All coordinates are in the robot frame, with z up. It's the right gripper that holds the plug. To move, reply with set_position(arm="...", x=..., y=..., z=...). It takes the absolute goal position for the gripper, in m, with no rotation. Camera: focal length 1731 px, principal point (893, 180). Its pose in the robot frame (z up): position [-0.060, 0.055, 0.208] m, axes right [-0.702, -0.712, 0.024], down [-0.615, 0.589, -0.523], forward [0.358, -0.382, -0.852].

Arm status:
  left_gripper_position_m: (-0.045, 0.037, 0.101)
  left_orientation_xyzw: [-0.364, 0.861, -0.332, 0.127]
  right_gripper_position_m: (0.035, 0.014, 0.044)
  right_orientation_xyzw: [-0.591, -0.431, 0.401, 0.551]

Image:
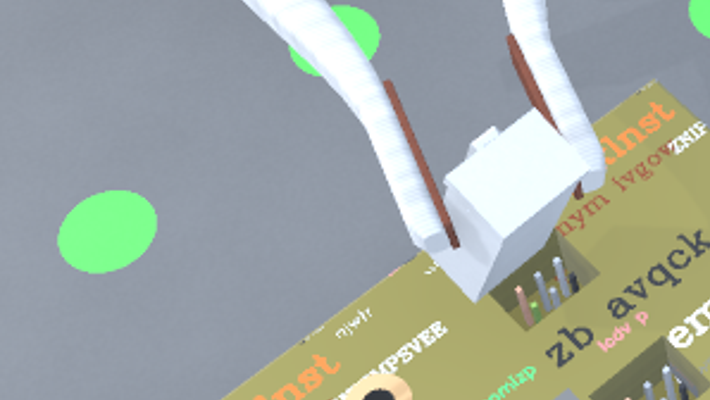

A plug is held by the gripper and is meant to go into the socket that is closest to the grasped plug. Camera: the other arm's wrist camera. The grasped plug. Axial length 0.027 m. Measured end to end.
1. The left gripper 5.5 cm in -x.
set_position(arm="left", x=-0.100, y=0.037, z=0.101)
